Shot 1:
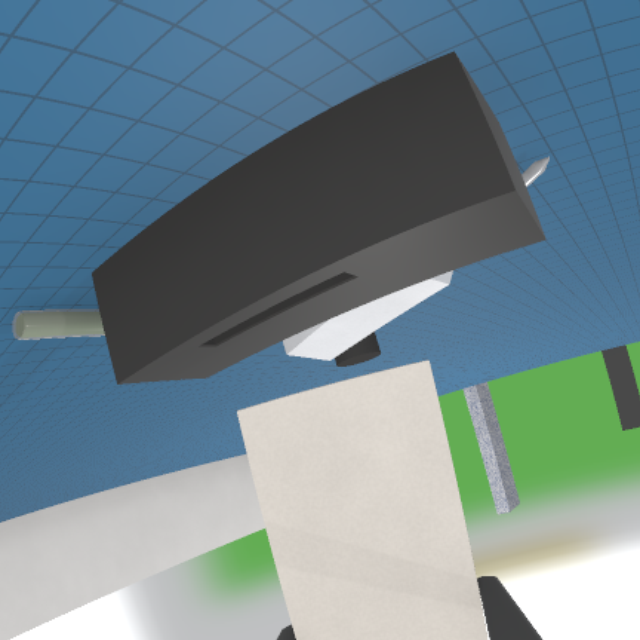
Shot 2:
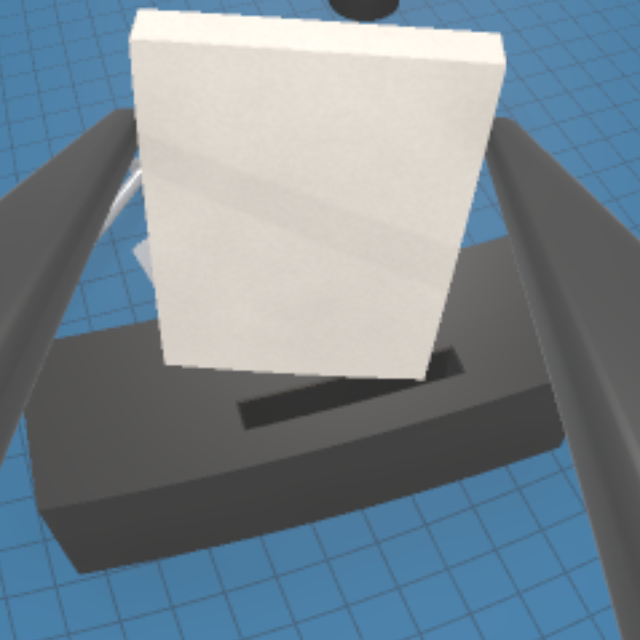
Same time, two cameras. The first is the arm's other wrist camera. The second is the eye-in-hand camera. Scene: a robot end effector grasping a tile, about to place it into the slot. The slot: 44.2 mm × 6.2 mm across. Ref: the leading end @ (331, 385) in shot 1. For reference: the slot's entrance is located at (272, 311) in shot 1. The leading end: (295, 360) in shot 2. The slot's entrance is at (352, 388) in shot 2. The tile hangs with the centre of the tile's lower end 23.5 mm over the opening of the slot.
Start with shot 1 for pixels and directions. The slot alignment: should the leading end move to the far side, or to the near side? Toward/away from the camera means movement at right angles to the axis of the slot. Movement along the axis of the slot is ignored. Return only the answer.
far side
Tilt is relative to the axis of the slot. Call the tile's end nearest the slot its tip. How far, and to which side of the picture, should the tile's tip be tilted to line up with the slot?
3° to the left
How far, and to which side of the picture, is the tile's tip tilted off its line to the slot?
3° to the right
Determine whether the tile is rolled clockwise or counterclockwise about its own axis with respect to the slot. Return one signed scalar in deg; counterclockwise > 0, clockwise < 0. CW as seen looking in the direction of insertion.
-18
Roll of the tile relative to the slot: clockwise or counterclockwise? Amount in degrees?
clockwise, 18°
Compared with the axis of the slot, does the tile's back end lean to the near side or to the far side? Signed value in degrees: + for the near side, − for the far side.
-1
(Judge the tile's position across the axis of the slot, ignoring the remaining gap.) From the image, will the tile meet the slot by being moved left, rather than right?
Yes
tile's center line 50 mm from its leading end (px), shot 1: (383, 601)
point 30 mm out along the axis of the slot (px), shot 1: (306, 427)
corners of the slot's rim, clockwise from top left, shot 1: (200, 346), (343, 273), (356, 277), (215, 346)
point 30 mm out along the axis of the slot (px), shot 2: (356, 299)
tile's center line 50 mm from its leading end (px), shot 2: (309, 157)
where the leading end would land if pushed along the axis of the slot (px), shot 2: (297, 424)
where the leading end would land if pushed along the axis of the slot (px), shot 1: (303, 288)
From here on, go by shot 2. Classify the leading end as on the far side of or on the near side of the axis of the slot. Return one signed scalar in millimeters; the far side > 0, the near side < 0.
-8.4
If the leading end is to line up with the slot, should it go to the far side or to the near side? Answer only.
far side
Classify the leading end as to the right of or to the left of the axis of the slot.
left
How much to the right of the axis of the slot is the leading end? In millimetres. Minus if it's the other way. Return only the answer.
-10.4
